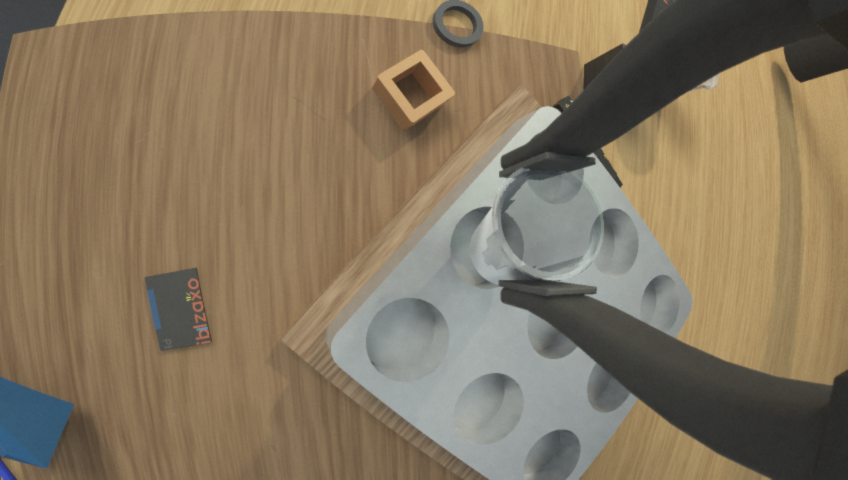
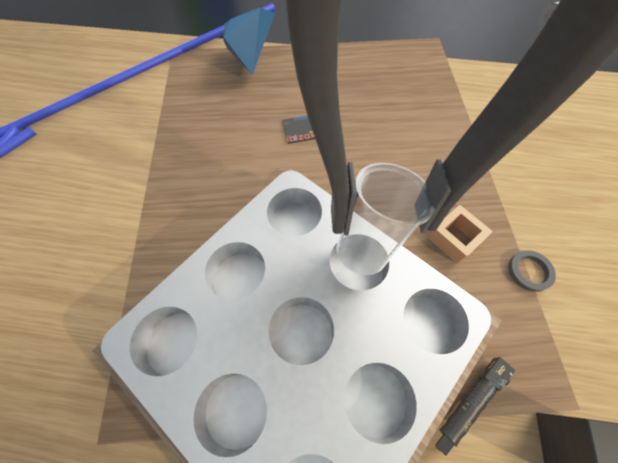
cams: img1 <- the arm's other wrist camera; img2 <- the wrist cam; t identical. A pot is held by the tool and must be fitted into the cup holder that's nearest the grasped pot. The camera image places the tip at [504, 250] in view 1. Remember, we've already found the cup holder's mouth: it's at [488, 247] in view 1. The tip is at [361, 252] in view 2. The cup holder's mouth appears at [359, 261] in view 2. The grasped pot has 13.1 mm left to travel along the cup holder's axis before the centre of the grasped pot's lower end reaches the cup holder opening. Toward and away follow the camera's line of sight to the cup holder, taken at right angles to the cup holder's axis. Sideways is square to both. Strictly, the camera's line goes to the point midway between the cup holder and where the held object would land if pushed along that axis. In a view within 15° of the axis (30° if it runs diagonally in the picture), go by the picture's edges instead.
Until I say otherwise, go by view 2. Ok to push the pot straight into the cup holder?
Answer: No. Tilt the pot's tail end 5° left and 15° toward the camera, pivoting on its tip. Then push it straight in.
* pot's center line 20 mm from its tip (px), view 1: [522, 238]
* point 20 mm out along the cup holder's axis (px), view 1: [513, 247]
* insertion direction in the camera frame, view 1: [-0.30, 0.01, 0.95]
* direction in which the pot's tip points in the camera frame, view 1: [-0.11, 0.20, 0.97]
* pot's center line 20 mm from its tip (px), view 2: [374, 228]
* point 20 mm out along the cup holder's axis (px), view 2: [365, 246]
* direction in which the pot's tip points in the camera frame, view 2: [-0.18, 0.60, 0.78]
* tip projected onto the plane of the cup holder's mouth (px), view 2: [358, 261]
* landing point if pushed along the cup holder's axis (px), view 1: [488, 249]

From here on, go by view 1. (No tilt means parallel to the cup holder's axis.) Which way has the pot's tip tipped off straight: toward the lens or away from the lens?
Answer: Away from the lens, by 11°.

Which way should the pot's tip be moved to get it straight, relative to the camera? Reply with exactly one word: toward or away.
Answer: toward

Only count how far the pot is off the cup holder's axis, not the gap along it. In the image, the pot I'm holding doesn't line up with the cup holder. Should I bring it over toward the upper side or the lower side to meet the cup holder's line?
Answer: upper
